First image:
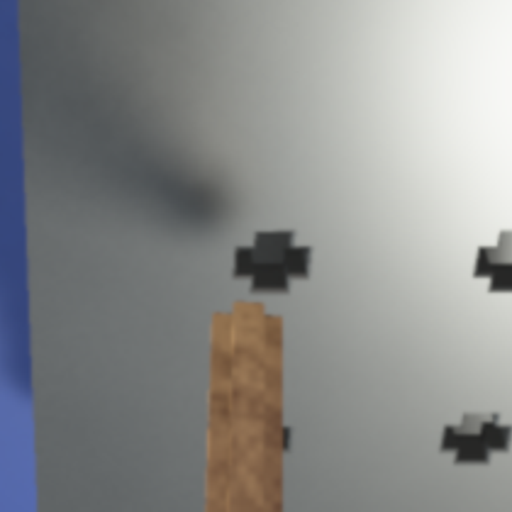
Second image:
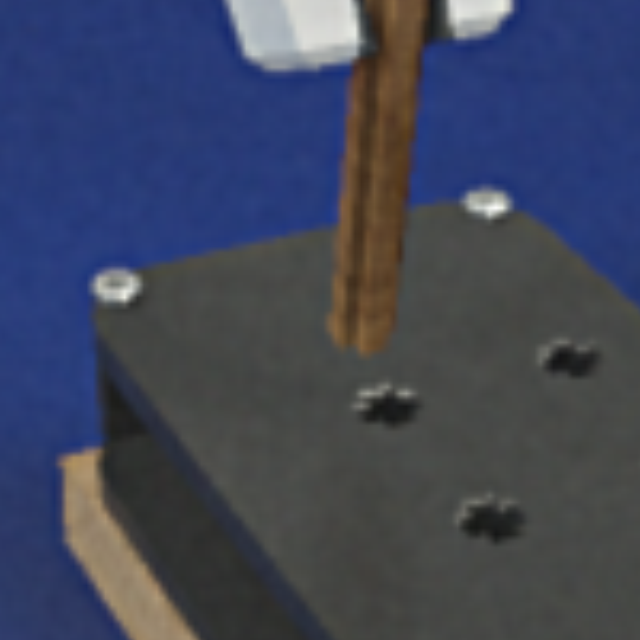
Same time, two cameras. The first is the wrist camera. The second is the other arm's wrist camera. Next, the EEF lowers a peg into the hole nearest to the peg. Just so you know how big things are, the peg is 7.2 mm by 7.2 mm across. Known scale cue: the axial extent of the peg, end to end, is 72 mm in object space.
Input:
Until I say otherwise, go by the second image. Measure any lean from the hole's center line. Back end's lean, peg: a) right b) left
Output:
a

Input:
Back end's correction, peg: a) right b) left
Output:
b

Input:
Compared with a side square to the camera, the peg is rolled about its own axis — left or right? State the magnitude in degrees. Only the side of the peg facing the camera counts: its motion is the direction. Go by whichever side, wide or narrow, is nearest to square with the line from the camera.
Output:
Can't tell exactly from this view: somewhere between 11° right and 58° right. A closer look or another angle would help.

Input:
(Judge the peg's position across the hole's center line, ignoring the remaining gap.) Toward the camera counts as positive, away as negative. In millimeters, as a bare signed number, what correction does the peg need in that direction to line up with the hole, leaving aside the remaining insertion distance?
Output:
-1

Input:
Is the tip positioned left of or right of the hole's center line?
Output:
Left

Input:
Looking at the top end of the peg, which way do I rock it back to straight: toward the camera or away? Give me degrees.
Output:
Away from the camera, 14°

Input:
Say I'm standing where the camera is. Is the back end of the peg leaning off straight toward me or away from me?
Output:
Toward
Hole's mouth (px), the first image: (272, 262)
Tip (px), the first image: (246, 320)
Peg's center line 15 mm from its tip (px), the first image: (244, 443)
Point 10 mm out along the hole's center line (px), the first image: (281, 320)
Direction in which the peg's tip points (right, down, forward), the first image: [0.05, -0.81, 0.58]
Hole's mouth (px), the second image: (389, 407)
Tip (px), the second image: (361, 335)
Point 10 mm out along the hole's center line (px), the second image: (392, 339)
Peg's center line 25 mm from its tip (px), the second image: (375, 185)
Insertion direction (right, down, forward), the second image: [-0.04, 0.92, 0.39]
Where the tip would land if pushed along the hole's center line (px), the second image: (360, 410)
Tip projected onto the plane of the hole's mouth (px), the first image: (238, 256)

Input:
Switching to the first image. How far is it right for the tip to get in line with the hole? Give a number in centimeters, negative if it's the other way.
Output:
0.3

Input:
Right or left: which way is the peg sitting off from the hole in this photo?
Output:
left
